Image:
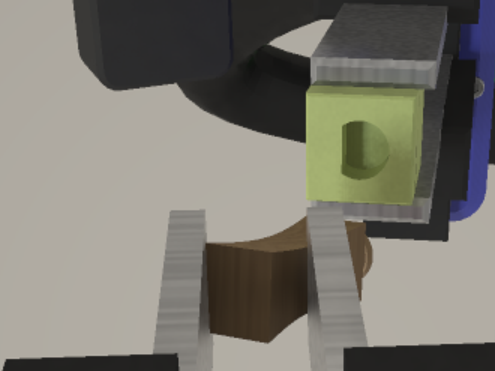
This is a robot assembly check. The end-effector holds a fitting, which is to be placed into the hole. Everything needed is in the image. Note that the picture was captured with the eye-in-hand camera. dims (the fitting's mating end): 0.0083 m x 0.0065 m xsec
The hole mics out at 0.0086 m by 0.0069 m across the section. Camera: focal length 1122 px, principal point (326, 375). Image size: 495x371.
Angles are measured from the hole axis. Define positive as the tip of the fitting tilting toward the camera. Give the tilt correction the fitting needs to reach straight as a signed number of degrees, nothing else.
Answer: 4
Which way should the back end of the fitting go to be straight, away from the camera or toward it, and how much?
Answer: Away from the camera, 4 degrees.
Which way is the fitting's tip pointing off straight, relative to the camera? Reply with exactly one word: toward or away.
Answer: away
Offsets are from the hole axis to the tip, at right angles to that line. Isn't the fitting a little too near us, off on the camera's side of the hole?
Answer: No
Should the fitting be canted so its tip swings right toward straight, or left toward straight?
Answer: Left
